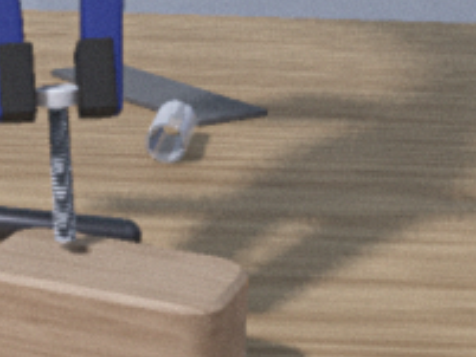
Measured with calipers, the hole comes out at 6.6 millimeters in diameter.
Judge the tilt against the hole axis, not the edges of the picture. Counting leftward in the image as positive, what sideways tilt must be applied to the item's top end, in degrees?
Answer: -5°
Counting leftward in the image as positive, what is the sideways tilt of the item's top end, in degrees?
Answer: 5°
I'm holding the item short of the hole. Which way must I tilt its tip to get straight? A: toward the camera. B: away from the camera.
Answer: B
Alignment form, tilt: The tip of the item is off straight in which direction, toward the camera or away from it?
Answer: The tip is off straight by 6° toward the camera.
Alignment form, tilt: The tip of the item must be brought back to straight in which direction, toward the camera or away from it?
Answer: The tip must be brought back 6° away from the camera.
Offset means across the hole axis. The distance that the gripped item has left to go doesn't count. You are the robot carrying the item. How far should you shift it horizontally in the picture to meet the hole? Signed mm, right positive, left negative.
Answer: +3.8 mm
